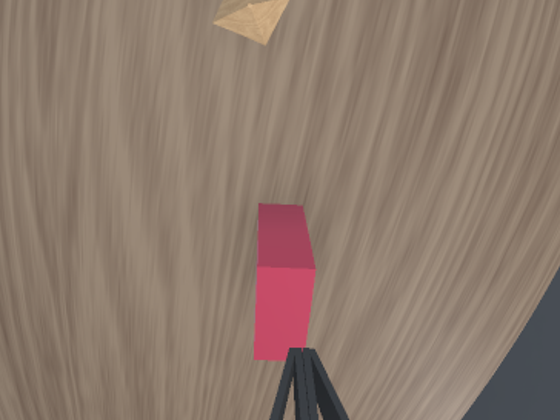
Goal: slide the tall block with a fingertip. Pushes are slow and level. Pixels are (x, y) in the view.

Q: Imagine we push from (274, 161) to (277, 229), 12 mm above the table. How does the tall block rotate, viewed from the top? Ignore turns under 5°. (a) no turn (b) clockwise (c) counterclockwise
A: a
